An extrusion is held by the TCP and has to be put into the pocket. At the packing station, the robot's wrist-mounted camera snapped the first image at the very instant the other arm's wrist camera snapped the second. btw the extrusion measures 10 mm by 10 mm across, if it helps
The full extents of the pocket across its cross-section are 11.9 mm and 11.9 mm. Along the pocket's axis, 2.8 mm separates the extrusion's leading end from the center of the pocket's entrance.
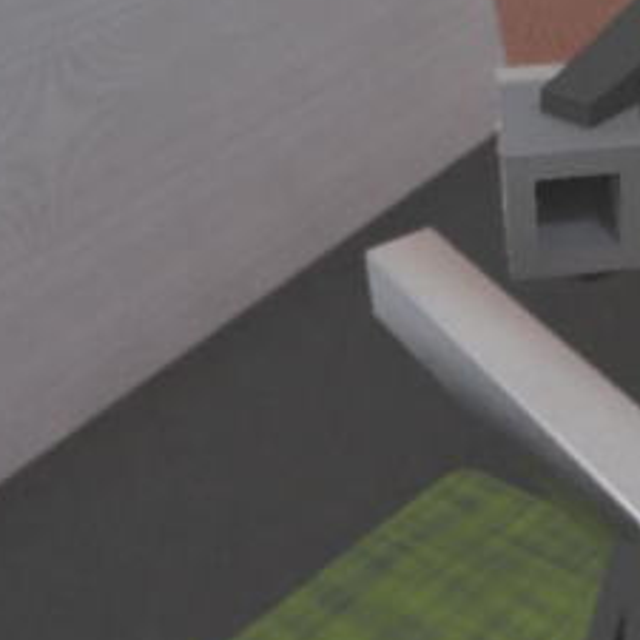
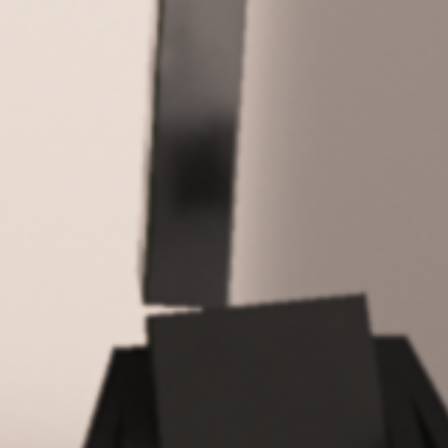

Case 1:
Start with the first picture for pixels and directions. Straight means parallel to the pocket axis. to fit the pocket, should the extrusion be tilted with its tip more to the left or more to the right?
right
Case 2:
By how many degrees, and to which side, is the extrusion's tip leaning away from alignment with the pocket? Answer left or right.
25 degrees, left
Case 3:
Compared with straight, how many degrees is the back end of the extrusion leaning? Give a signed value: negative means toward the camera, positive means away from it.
-7°
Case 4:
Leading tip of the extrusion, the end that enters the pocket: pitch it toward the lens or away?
Toward the lens
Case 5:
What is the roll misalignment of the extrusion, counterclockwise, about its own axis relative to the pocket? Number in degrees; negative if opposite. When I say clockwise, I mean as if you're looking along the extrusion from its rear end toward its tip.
2
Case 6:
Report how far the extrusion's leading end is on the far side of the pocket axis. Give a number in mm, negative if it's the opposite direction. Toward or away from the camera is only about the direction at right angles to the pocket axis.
4.6
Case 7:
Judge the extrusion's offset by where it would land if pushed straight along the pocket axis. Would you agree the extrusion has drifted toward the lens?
No
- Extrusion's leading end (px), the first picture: (404, 271)
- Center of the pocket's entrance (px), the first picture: (579, 213)
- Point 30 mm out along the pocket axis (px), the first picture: (603, 351)
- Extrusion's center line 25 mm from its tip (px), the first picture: (487, 350)
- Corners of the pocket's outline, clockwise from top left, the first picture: (534, 180), (620, 172), (622, 245), (538, 253)
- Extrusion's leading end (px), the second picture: (182, 288)
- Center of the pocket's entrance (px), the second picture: (248, 305)
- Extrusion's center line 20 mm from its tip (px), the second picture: (191, 115)
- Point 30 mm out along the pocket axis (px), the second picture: (214, 2)
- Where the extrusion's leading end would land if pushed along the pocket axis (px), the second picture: (184, 314)
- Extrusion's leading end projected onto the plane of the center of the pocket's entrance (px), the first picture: (404, 259)
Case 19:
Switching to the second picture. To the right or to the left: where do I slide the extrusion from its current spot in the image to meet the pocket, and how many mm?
To the right, 6.8 mm
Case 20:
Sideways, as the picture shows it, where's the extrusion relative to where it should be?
Too far left
